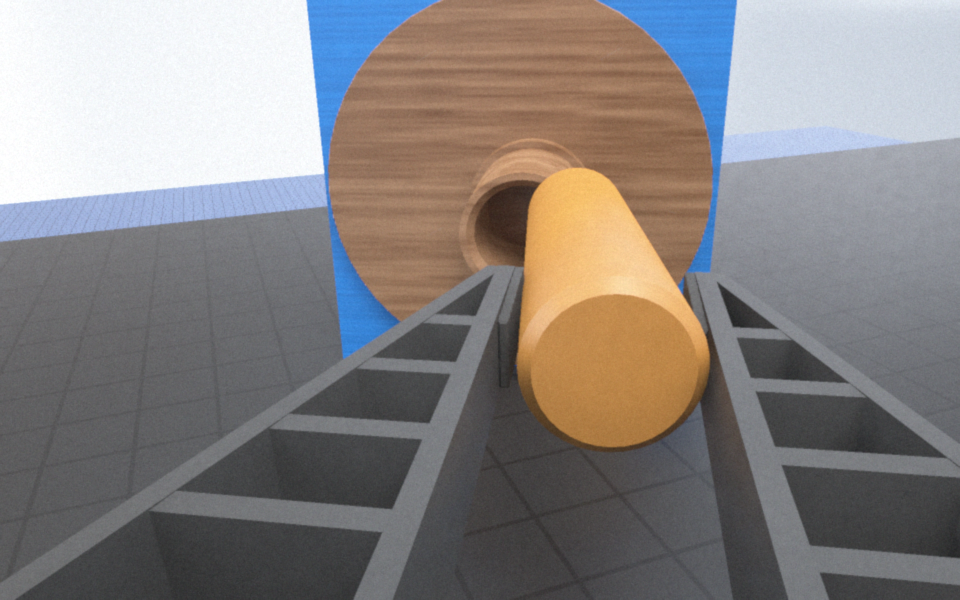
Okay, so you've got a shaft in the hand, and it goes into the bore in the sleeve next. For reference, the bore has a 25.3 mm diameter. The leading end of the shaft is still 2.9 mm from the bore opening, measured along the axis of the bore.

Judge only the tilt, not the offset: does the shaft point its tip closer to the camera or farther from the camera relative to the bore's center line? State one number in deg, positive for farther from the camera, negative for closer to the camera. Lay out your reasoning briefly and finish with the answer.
If it were straight, the shaft would be seen about 15° from end-on
It's seen about 11° from end-on
Its rear end leans 15 - 11 = 4° closer to the camera, so its tip points farther from the camera
=> 4
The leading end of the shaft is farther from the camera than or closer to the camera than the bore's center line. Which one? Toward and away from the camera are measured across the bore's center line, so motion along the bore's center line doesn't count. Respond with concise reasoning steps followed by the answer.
Tip at [575, 214], bore at [522, 236]
Gap along the axis ≈ 2.9 mm
Pushed straight in, it lands at [575, 211]
Its miss has a component of 32.8 px closer to the camera
Scale that way ≈ 3.86 px/mm
Offset = 32.8 / 3.86 = 8.5 mm
=> closer
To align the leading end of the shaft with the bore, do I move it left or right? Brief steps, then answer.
Tip at [575, 214], bore at [522, 236]
Gap along the axis ≈ 2.9 mm
Pushed straight in, it lands at [575, 211]
Its miss has a component of 48.4 px right
Scale that way ≈ 4.0 px/mm
Offset = 48.4 / 4.0 = 12.1 mm
=> left
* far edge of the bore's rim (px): [515, 282]
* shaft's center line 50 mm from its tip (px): [588, 267]
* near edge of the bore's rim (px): [529, 188]
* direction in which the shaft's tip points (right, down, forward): [0.07, -0.31, 0.95]
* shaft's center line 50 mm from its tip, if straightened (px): [571, 287]
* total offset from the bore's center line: 14.8 mm
